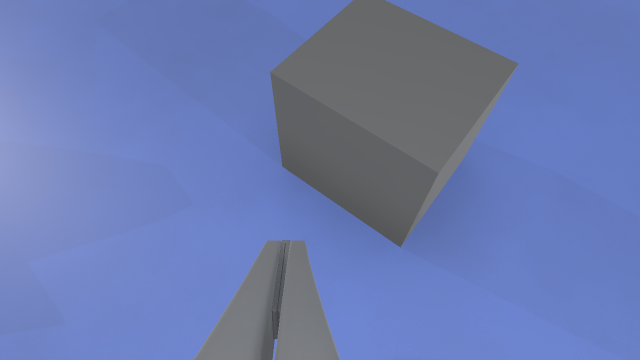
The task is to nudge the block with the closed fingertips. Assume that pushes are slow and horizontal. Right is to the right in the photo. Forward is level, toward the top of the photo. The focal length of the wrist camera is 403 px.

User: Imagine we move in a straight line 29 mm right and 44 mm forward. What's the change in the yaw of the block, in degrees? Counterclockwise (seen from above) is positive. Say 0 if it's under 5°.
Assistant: 0

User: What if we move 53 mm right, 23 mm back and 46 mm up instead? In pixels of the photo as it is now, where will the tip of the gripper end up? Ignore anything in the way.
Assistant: (508, 277)
